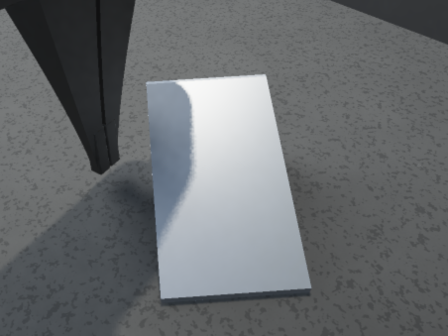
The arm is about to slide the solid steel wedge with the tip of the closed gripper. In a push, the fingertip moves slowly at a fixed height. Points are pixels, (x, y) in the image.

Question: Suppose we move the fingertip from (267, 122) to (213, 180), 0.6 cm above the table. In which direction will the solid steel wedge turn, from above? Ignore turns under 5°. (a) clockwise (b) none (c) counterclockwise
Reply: b
